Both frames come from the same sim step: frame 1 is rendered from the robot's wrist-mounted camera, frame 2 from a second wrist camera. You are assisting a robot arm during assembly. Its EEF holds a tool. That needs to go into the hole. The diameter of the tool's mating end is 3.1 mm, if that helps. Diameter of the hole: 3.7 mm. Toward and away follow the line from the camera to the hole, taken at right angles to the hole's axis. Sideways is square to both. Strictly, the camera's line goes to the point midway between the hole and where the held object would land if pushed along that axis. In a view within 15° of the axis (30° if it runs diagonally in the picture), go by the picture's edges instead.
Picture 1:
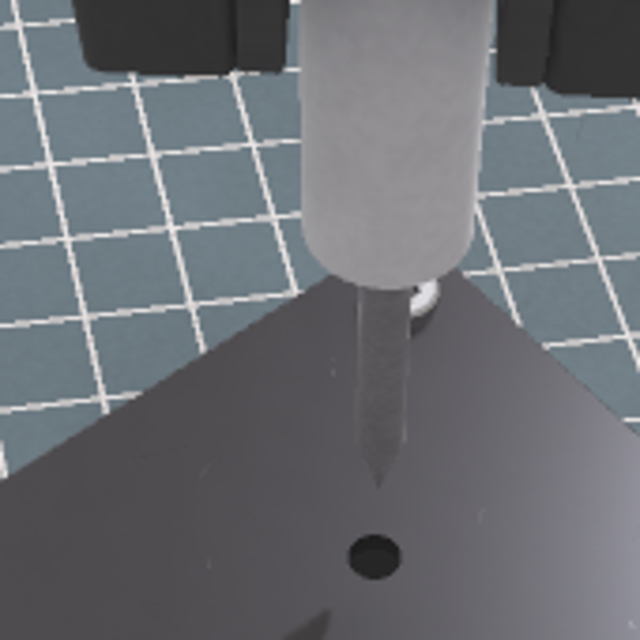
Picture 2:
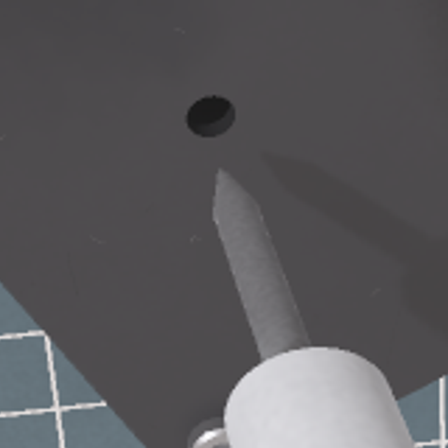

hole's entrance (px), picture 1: [374, 557]
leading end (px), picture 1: [378, 484]
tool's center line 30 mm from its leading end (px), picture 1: [391, 134]
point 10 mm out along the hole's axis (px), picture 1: [379, 466]
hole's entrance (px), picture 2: [211, 116]
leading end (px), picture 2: [221, 170]
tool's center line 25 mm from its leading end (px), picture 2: [314, 430]
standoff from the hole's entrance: 7.0 mm
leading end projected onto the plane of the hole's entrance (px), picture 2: [200, 116]
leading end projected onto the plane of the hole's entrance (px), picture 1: [374, 547]
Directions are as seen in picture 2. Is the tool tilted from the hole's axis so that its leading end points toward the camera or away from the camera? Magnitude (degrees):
toward, 0.1°
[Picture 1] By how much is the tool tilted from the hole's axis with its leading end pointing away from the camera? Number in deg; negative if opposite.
-0.5
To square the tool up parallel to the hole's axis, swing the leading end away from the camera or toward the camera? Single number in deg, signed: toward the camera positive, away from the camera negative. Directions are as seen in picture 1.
-0.5
